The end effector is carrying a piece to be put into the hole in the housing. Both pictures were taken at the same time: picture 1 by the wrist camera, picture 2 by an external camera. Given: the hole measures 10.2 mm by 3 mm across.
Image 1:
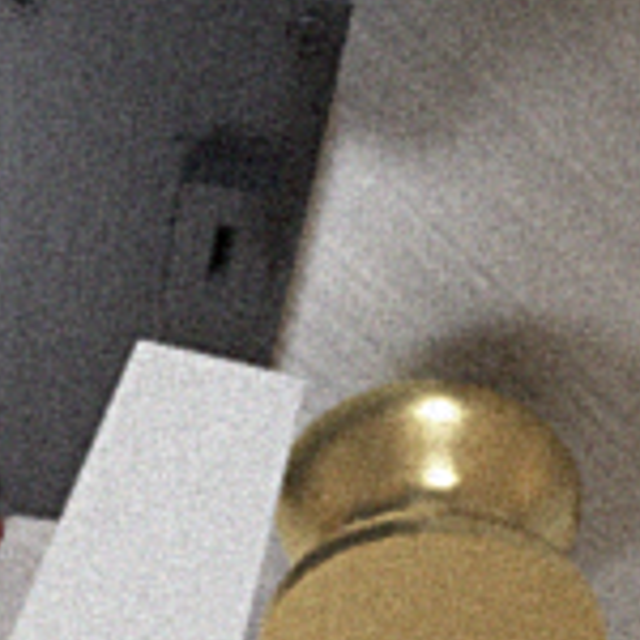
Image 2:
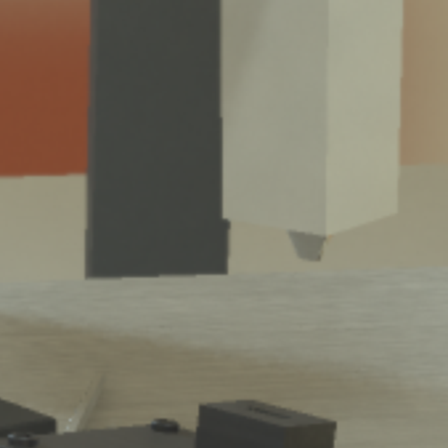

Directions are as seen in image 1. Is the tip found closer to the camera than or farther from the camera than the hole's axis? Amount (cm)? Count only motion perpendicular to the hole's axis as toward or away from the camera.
Farther, 0.50 cm
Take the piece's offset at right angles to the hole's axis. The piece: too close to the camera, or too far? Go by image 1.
Too far
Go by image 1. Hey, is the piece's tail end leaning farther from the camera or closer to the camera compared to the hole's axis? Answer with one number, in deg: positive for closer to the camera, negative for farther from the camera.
2
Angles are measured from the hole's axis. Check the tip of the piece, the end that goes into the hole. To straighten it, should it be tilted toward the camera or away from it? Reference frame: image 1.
Toward the camera
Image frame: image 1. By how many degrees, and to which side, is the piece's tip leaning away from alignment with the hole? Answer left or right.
11 degrees, right
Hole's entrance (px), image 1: [220, 255]
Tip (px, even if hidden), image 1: [218, 402]
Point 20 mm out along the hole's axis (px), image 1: [224, 330]
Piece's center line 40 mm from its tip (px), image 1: [146, 622]
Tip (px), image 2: [308, 259]
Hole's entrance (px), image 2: [267, 412]
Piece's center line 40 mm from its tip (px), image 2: [311, 28]
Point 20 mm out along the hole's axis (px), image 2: [281, 304]
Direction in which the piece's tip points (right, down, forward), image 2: [0.07, 0.91, 0.41]
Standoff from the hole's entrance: 2.87 cm
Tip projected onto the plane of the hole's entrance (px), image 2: [288, 418]
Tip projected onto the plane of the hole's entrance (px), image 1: [214, 286]
